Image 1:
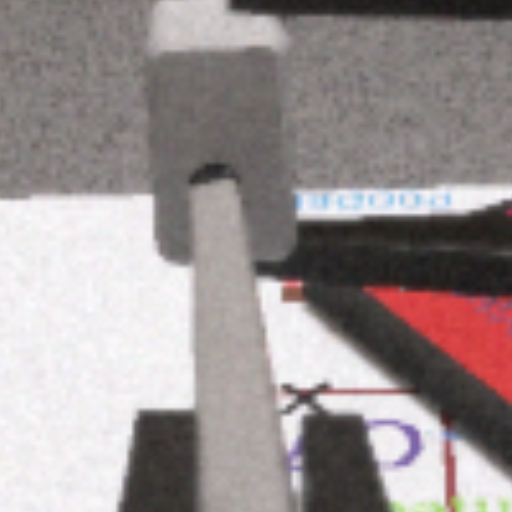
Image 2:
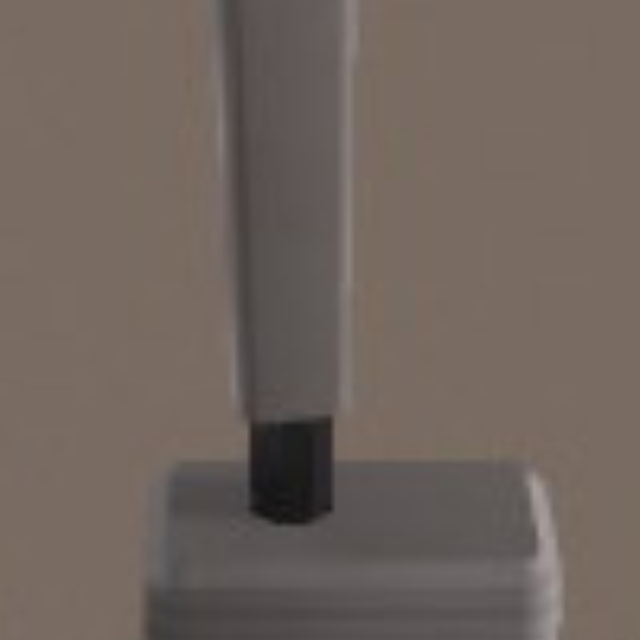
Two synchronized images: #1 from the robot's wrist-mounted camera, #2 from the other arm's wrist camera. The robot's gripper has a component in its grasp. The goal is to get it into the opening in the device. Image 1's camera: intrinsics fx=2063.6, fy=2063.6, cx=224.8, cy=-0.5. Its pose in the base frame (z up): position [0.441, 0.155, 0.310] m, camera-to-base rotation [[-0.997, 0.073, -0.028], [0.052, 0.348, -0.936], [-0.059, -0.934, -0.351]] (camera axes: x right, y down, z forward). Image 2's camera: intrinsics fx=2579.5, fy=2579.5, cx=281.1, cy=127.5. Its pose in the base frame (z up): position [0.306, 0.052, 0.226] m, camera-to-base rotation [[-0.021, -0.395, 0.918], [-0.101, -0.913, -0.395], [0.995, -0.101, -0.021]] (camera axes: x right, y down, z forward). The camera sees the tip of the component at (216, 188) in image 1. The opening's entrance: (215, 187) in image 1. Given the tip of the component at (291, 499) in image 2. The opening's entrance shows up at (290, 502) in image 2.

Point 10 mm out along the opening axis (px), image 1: (215, 224)
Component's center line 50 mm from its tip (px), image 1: (241, 426)
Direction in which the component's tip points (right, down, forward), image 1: [-0.04, -0.27, 0.96]
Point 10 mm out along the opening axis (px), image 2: (290, 349)
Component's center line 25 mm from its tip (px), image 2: (283, 107)
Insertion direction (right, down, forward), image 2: [0.00, 0.93, 0.36]
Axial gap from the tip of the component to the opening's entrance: 0.0002 m
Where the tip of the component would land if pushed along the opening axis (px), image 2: (291, 503)
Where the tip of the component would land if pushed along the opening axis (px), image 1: (216, 187)
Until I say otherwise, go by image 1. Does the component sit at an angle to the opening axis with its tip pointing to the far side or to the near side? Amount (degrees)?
Near side, 0.9°
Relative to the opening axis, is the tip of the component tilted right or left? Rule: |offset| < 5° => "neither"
neither
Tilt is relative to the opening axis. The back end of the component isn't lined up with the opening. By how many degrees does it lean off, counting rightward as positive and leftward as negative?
+2.1°
